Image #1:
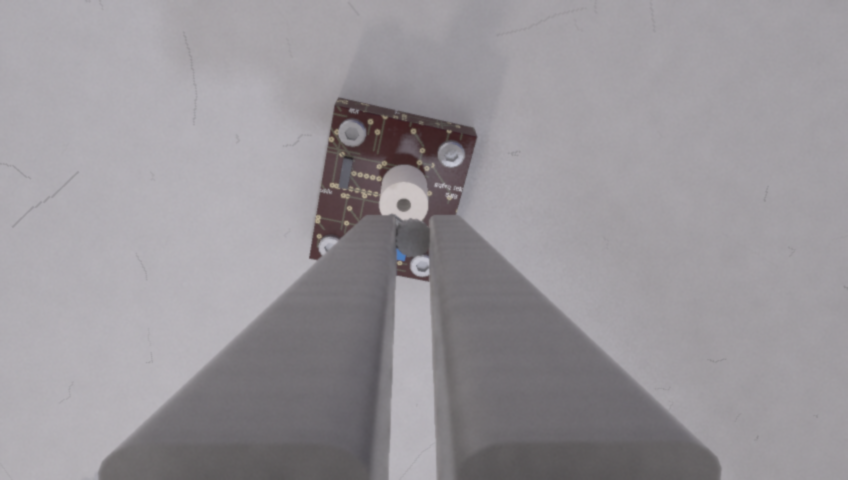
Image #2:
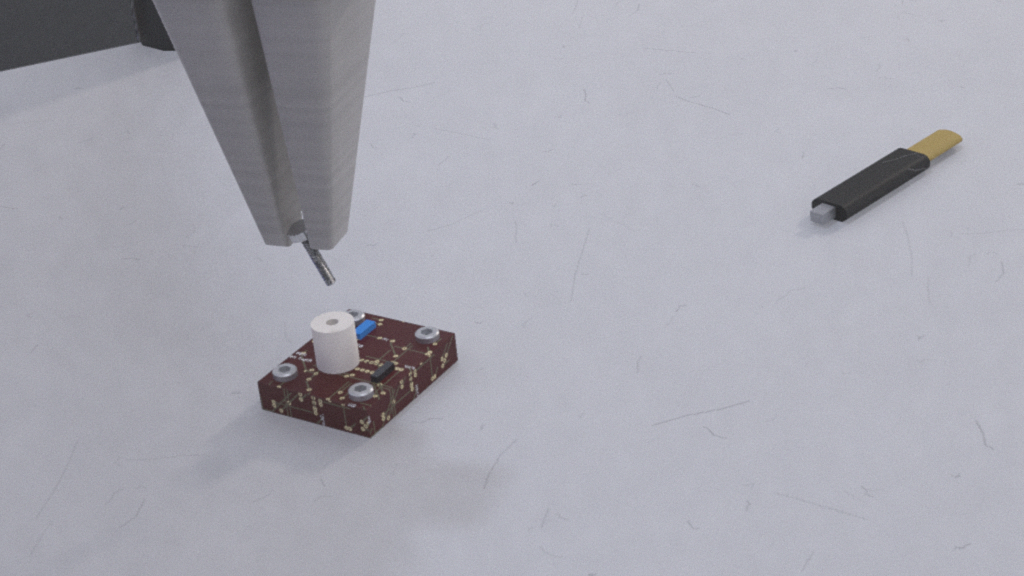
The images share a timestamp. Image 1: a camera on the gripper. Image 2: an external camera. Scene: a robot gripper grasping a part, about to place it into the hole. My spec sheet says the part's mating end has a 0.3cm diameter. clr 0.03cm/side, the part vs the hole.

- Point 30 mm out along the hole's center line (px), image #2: (317, 222)
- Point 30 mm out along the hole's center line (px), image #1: (401, 263)

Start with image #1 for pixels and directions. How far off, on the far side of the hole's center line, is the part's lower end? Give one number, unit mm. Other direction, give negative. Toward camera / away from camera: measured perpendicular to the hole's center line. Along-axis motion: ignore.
-1.8

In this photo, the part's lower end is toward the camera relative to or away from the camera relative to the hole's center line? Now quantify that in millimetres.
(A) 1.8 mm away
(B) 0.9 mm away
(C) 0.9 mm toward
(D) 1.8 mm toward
D

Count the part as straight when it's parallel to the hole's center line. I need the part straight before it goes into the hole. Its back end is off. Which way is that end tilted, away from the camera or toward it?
Toward the camera.
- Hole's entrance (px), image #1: (403, 205)
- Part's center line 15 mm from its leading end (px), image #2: (306, 239)
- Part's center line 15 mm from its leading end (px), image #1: (408, 234)
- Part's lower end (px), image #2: (331, 282)
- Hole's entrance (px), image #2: (332, 322)

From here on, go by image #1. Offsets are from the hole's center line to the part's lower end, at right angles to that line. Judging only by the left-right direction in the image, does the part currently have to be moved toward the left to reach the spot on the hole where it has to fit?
No
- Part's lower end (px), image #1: (391, 220)
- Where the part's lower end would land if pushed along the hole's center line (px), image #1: (393, 197)
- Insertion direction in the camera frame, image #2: [0.08, 0.88, 0.48]
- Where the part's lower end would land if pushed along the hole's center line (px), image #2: (337, 326)
